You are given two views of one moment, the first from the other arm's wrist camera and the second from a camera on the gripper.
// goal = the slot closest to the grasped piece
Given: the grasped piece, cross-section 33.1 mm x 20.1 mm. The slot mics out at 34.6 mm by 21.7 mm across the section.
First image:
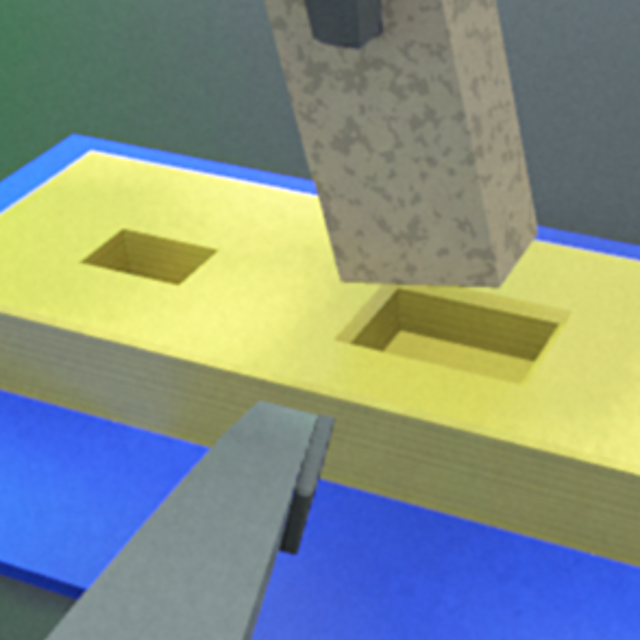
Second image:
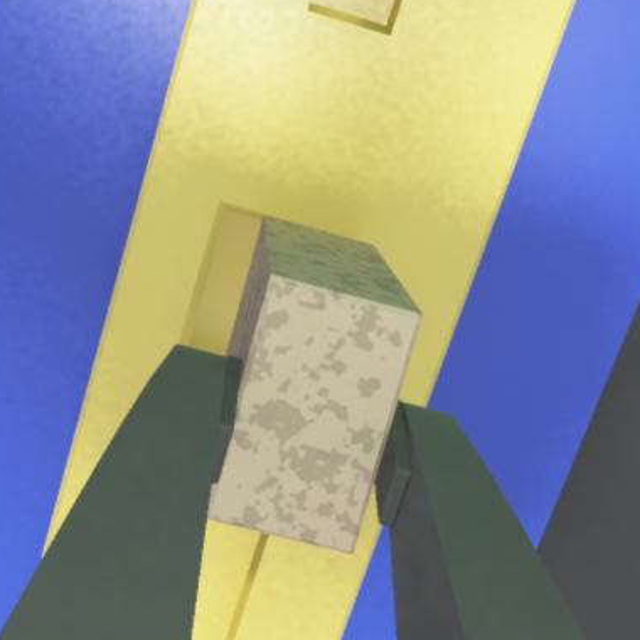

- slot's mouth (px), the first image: [455, 325]
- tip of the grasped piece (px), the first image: [440, 260]
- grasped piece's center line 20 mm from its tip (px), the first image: [418, 165]
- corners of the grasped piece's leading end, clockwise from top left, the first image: [387, 236], [534, 238], [499, 288], [345, 282]
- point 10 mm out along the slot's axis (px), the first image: [453, 281]
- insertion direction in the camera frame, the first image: [0.01, 0.84, 0.54]
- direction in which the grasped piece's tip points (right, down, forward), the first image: [0.18, 0.86, 0.47]
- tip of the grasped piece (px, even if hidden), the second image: [293, 318]
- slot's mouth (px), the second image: [258, 314]
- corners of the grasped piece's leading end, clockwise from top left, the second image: [266, 219], [368, 247], [320, 415], [219, 389]
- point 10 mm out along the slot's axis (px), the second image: [255, 336]
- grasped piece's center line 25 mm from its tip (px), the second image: [300, 352]
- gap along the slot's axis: 10 mm
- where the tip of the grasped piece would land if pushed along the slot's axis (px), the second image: [294, 297]
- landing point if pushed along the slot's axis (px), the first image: [441, 305]
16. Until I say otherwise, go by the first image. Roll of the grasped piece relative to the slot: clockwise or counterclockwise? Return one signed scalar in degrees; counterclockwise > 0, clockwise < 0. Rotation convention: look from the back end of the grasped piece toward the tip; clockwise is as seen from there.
1.1
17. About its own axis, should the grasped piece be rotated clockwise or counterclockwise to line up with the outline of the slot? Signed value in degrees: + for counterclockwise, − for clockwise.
-1.1
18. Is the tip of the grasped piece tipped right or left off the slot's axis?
right
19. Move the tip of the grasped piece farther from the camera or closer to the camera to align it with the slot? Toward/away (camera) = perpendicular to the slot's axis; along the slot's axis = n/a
closer
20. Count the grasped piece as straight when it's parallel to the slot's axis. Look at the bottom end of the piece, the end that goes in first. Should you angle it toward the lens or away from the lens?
away
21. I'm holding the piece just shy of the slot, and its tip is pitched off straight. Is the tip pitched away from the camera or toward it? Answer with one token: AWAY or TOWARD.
TOWARD
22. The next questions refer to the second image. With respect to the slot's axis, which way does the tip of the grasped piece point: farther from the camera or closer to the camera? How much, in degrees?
10.4° farther
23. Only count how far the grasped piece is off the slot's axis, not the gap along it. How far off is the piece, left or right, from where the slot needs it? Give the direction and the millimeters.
7 mm right
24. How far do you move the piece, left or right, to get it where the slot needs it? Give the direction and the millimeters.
7 mm left
